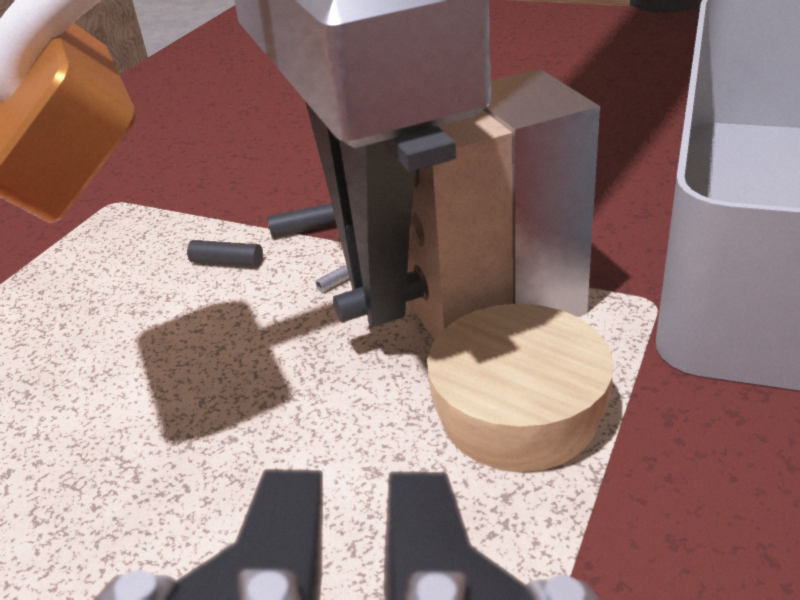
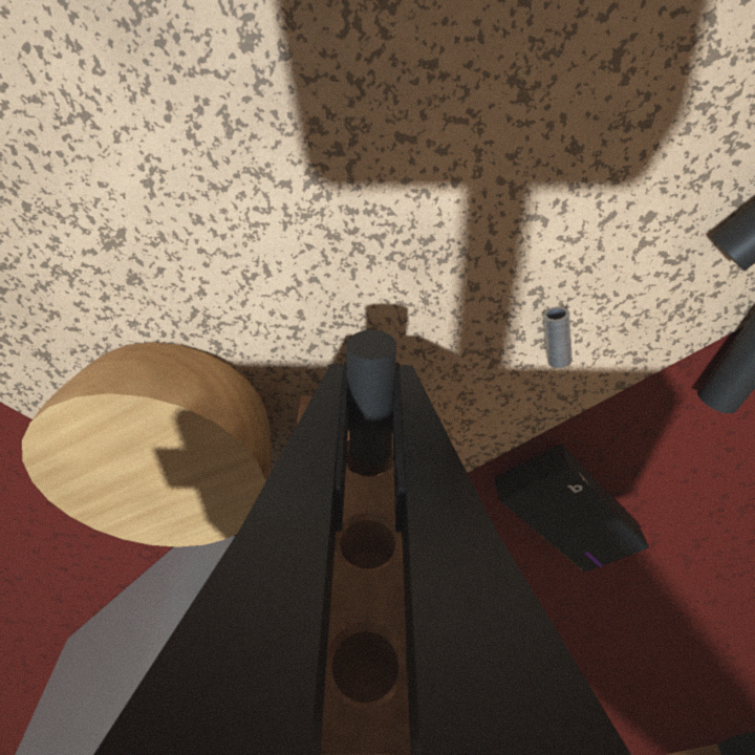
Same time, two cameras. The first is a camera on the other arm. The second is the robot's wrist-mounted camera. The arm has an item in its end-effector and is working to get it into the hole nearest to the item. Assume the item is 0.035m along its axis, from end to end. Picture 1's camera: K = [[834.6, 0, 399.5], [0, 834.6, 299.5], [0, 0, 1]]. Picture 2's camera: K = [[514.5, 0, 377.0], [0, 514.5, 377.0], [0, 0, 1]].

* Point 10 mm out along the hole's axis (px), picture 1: (398, 289)
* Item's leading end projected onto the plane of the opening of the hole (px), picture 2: (370, 453)
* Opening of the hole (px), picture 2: (369, 454)
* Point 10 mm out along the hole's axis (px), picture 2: (369, 427)
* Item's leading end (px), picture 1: (418, 283)
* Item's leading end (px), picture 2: (370, 450)

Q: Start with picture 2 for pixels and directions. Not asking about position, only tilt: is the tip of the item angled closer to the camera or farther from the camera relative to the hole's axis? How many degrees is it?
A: 0°
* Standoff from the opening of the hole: 0.11 cm
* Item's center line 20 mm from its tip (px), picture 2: (371, 394)
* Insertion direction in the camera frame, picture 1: [0.92, -0.29, 0.26]
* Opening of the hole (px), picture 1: (421, 282)
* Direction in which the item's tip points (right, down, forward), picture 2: [-0.01, 0.77, 0.64]
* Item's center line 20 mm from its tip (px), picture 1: (372, 298)

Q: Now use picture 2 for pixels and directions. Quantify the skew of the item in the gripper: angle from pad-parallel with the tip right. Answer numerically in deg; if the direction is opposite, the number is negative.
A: 0
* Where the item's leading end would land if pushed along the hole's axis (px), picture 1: (420, 282)
